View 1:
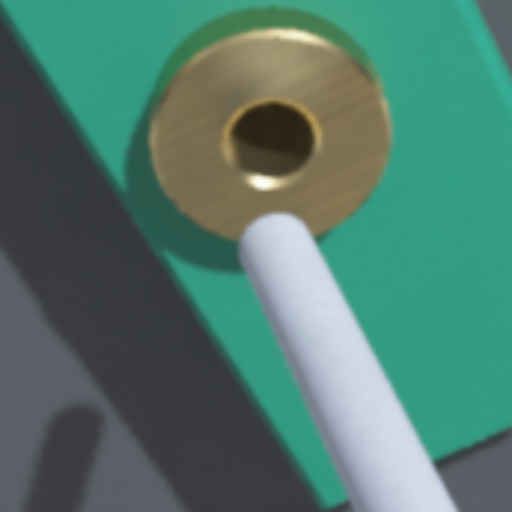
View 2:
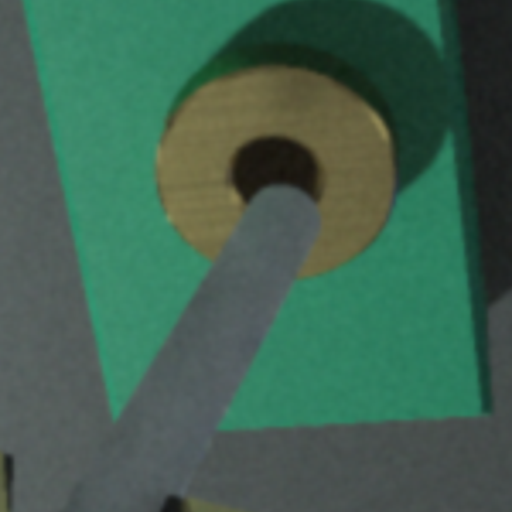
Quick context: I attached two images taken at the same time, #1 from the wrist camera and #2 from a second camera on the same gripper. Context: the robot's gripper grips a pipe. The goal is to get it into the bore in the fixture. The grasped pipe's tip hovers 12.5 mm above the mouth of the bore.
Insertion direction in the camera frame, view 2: [0.20, -0.47, 0.86]
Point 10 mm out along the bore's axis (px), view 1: (279, 198)
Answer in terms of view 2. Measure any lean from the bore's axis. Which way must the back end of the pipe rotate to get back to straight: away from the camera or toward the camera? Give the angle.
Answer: Away from the camera, 2°
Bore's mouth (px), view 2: (275, 179)
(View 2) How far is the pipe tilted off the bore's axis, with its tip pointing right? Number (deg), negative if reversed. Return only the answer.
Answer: 10
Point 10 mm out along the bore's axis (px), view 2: (266, 234)
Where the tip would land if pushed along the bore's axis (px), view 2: (293, 150)
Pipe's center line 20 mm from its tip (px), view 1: (339, 378)
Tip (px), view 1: (274, 246)
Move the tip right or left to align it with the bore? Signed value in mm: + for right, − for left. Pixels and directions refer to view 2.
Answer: -1.2
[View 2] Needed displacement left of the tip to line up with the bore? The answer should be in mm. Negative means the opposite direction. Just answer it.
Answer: 1.2
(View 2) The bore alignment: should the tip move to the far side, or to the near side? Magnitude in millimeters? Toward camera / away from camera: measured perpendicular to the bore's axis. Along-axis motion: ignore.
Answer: 3.0 mm to the far side
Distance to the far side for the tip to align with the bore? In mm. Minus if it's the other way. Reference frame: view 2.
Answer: 3.0
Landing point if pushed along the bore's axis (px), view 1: (266, 175)
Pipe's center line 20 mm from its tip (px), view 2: (218, 334)
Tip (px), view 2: (284, 219)
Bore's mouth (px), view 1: (272, 143)
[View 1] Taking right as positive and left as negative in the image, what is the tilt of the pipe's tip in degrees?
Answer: -10°
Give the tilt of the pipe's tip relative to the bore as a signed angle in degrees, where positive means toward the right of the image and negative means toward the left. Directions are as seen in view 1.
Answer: -10°
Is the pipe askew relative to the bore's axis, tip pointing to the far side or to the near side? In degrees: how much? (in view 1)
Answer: 1° to the near side
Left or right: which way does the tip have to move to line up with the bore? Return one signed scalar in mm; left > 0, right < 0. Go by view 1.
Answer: -0.9
